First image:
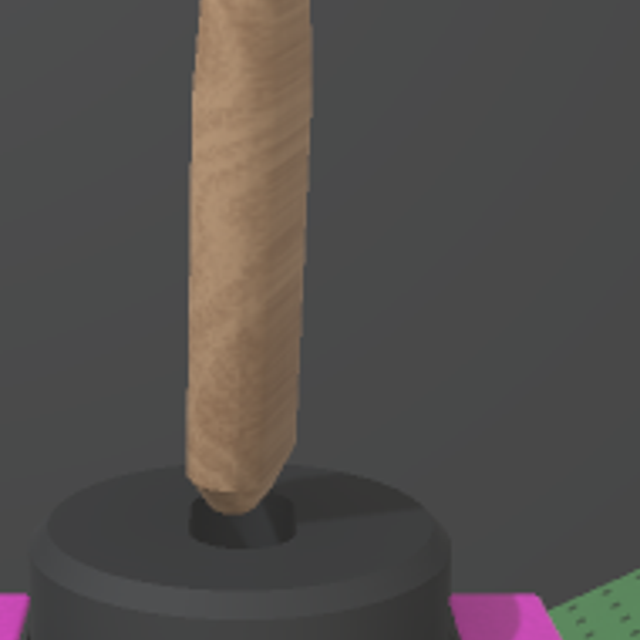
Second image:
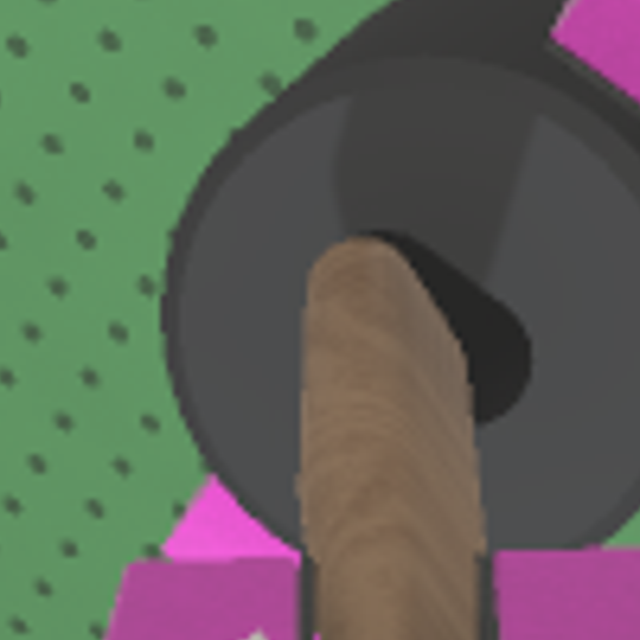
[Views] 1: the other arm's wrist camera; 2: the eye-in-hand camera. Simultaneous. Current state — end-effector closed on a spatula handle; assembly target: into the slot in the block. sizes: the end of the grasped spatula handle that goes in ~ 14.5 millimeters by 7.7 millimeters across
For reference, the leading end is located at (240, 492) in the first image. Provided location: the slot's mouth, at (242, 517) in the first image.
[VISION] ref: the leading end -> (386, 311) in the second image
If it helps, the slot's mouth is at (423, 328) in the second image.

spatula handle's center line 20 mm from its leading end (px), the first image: (246, 301)
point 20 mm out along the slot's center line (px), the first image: (243, 311)
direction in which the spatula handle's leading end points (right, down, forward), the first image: [-0.03, 0.91, 0.41]
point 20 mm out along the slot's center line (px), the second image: (376, 405)
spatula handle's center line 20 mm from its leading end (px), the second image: (390, 416)
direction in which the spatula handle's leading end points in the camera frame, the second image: [0.01, -0.26, 0.96]
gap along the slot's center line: 2 mm
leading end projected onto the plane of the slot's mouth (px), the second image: (390, 306)
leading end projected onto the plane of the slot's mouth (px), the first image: (240, 507)
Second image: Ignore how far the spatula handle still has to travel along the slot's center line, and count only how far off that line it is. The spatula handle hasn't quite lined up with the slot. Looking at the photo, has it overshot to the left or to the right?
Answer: It has overshot to the left.
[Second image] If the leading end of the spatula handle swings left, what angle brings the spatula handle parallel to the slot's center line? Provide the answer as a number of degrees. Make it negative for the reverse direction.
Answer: -10
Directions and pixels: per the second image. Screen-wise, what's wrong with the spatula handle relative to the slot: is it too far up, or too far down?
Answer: It's too far up on the screen.
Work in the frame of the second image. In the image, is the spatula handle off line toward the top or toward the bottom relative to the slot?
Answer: Toward the top
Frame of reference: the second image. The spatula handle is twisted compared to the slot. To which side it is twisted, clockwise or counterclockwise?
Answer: Clockwise
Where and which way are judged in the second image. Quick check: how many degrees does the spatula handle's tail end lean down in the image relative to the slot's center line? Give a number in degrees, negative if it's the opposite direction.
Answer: 6
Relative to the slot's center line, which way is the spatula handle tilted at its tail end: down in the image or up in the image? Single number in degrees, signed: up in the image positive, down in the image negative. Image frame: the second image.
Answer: -6
